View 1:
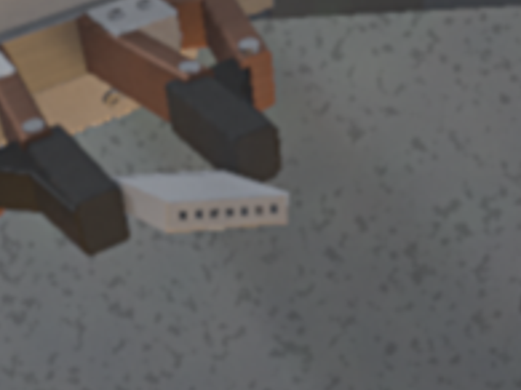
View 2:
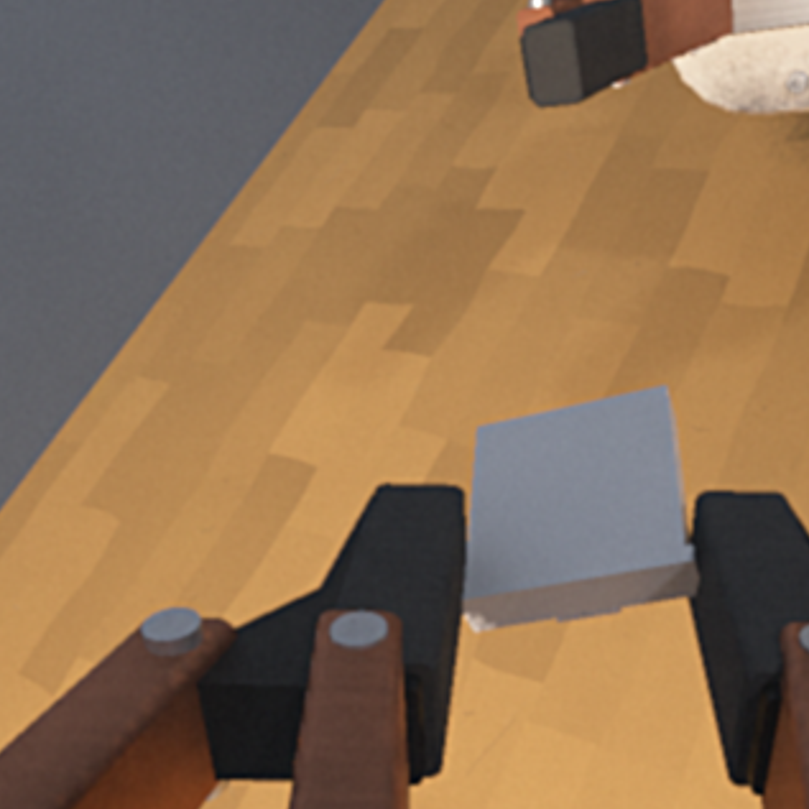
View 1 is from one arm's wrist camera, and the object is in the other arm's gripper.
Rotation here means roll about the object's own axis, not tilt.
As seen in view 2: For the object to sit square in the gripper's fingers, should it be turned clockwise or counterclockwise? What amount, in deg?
clockwise, 18 deg
